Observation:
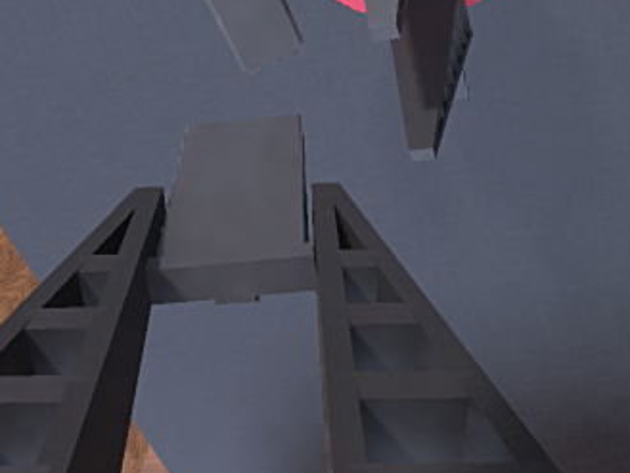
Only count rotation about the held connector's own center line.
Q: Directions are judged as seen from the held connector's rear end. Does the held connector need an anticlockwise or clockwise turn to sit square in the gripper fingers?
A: clockwise

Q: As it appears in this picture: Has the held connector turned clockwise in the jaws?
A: no
